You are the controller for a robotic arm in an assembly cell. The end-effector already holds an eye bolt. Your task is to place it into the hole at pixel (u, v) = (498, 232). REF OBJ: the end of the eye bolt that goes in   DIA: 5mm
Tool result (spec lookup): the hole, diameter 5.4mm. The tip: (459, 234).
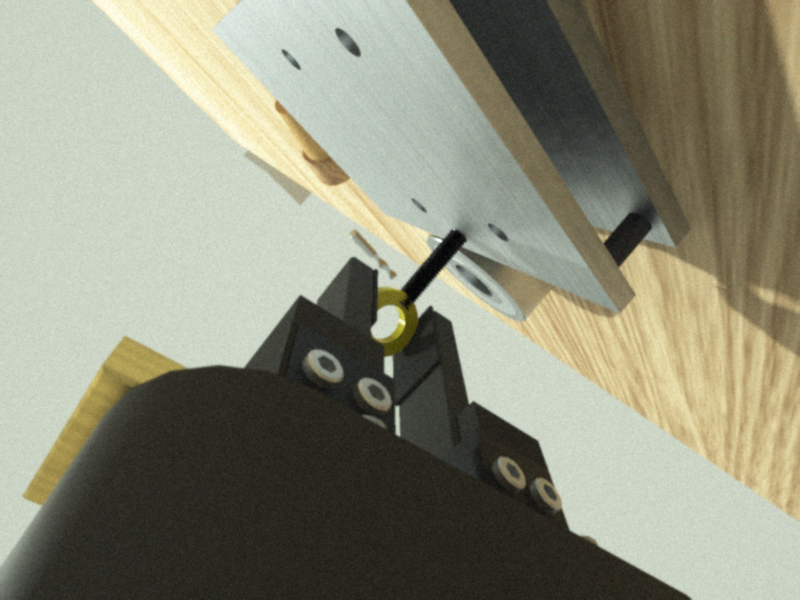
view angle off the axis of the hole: 74°
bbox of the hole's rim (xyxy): [487, 223, 508, 241]

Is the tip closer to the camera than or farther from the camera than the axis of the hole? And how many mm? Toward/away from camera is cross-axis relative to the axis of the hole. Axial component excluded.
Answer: 21.6 mm farther

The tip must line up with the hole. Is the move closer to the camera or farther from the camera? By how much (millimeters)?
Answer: 21.6 mm closer
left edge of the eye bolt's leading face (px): (451, 228)
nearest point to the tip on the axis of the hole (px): (496, 234)
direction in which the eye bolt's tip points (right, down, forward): [0.64, -0.75, 0.15]

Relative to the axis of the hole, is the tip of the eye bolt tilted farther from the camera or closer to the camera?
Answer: farther

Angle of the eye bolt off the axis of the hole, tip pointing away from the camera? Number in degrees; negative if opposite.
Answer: +5
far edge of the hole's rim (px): (495, 235)
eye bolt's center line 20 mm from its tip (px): (407, 296)
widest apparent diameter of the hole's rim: 26 px
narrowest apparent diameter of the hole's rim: 7 px

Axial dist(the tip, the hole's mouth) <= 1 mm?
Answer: yes
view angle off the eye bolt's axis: 72°

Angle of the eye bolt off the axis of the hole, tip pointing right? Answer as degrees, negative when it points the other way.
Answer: -1

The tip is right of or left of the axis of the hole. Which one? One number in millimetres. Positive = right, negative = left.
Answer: -6.2

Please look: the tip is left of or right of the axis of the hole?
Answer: left
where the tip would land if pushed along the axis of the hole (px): (460, 233)
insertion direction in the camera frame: [0.66, -0.75, 0.06]
